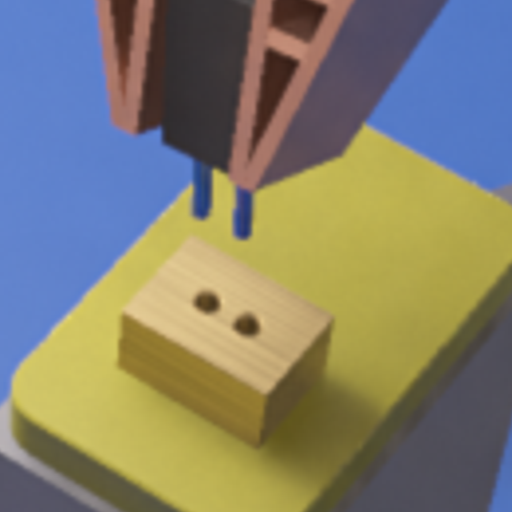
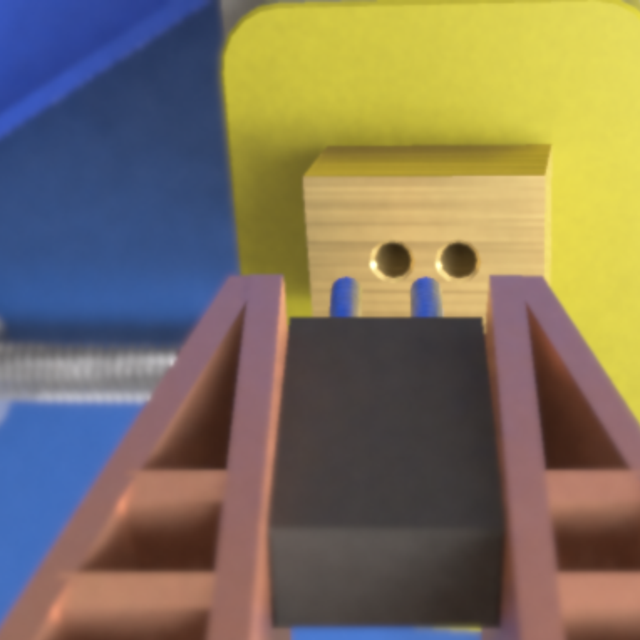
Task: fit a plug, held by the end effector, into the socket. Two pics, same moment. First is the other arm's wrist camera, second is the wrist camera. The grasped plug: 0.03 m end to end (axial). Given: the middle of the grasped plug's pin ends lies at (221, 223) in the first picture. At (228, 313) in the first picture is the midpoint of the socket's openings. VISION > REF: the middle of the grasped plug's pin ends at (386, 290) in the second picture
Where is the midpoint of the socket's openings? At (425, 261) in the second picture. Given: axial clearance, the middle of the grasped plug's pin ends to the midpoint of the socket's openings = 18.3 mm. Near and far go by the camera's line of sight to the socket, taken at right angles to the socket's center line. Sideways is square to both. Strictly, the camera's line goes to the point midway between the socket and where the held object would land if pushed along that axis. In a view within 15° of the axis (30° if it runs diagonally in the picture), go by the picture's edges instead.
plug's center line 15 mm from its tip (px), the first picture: (228, 101)
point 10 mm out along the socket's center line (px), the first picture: (236, 252)
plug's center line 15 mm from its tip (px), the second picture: (386, 416)
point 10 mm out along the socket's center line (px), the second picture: (406, 305)
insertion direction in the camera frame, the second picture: [0.15, -0.46, 0.87]
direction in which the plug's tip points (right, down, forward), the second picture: [0.00, -0.59, 0.81]
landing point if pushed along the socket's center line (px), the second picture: (423, 210)
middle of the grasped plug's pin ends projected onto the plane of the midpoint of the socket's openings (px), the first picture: (207, 336)

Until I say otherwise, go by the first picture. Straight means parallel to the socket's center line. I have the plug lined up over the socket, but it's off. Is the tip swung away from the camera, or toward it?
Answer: Toward the camera.

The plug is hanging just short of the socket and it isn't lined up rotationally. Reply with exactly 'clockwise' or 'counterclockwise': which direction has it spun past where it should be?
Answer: clockwise

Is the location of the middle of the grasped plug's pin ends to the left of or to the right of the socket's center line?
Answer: left

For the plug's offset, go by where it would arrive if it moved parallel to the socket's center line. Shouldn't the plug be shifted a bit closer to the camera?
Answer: No

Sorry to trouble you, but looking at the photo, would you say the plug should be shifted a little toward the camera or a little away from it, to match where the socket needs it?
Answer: away

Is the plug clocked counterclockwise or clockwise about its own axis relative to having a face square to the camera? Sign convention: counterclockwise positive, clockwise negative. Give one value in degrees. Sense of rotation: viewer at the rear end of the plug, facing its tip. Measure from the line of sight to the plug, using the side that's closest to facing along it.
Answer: -35

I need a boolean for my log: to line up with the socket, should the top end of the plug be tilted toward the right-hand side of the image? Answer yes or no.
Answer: yes

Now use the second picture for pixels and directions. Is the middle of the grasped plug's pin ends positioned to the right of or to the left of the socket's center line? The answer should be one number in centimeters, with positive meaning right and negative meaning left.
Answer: -0.17

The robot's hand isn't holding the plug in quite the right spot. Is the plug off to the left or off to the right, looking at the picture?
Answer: It's off to the left.
